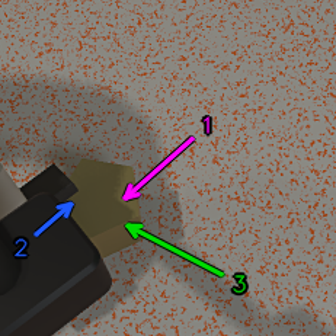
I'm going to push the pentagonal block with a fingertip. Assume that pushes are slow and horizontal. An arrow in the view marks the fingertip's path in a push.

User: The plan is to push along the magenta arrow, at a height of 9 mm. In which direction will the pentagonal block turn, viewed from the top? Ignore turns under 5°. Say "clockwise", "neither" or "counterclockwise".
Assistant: neither
